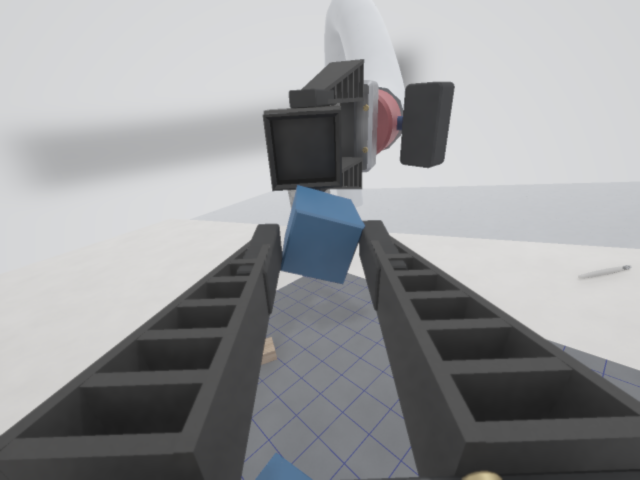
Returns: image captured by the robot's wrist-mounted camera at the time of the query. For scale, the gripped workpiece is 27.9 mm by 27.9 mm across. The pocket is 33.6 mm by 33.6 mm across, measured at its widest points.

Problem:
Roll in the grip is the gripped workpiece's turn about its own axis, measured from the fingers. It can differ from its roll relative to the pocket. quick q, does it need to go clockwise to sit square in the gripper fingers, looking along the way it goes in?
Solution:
no
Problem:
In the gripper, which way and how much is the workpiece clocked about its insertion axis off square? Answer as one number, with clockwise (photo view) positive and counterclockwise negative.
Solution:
18°
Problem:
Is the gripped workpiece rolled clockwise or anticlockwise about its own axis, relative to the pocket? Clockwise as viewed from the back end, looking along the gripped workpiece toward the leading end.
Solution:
clockwise
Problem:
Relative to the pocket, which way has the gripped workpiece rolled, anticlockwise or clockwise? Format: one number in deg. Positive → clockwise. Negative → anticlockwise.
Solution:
+19
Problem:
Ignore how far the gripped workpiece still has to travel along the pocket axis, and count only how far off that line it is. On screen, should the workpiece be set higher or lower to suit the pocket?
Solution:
higher
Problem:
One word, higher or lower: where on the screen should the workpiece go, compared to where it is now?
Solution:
higher
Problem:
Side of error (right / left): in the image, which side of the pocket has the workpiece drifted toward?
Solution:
Right
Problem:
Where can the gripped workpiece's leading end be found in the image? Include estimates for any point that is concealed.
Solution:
(317, 217)
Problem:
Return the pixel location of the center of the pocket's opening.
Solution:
(304, 153)
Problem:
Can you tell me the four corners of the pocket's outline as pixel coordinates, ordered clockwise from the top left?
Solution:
(269, 120), (335, 116), (337, 182), (276, 185)
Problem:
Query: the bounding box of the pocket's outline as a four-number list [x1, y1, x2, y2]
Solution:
[269, 116, 337, 185]
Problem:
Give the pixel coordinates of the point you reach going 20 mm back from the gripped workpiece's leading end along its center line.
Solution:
(318, 232)
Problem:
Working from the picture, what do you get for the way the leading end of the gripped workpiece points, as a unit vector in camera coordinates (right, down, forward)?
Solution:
[-0.05, -0.42, 0.90]
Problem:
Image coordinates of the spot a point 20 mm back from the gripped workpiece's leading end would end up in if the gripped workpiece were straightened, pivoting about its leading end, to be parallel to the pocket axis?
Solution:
(318, 233)
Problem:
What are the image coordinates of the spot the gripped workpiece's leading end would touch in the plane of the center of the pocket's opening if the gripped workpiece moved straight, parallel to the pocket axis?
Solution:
(316, 205)
